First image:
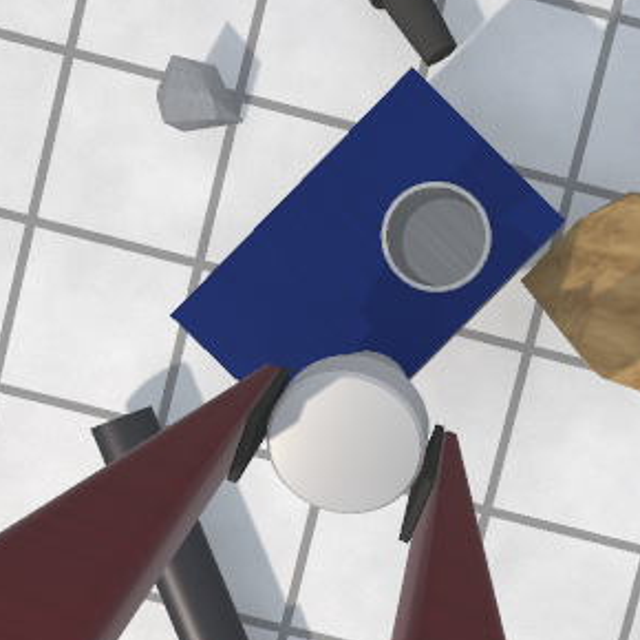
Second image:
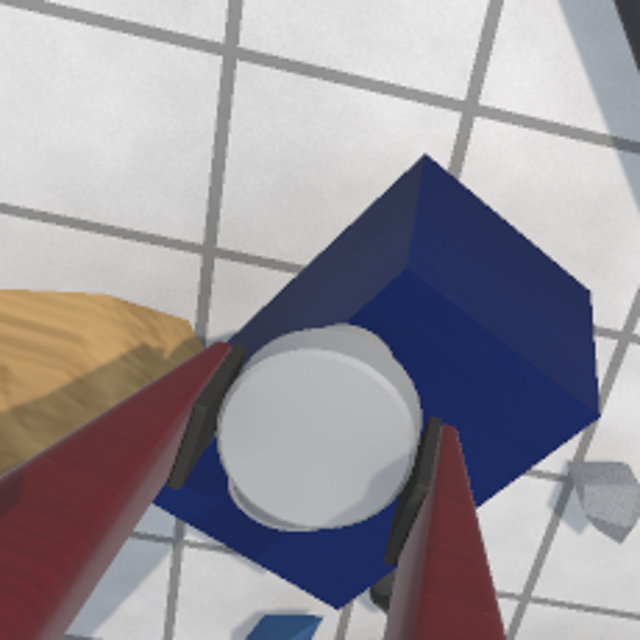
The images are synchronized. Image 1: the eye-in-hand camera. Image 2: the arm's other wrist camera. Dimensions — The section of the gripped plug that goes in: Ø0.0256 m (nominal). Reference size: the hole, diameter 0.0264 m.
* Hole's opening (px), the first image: (436,236)
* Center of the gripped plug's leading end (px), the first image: (368,389)
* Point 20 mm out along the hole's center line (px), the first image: (428,232)
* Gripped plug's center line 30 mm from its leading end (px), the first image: (347,441)
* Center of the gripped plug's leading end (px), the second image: (345,372)
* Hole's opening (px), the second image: (291,489)
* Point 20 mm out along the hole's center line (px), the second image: (275,555)
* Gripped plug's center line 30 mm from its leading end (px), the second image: (318,437)
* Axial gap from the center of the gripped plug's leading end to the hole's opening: 6.4 mm
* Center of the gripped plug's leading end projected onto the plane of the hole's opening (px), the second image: (349,353)
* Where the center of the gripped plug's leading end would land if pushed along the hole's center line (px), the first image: (372,387)

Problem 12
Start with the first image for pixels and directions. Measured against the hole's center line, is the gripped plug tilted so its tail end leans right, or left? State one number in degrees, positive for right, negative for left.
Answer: 0

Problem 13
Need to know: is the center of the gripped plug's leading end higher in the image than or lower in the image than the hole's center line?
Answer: Lower

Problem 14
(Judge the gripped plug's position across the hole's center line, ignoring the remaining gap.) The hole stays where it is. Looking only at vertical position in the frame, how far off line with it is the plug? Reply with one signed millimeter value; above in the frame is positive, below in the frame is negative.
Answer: -39.9 mm

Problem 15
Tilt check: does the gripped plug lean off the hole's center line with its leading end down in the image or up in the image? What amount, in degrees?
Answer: Up, 16 degrees

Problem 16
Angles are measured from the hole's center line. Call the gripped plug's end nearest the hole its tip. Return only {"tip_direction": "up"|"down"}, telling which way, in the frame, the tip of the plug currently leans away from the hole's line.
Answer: {"tip_direction": "up"}

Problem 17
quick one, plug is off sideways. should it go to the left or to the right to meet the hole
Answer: to the right

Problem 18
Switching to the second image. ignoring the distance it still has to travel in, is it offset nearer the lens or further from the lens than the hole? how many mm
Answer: nearer the lens, 43.1 mm

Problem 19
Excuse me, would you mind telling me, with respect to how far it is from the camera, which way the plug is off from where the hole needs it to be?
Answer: Too near the camera
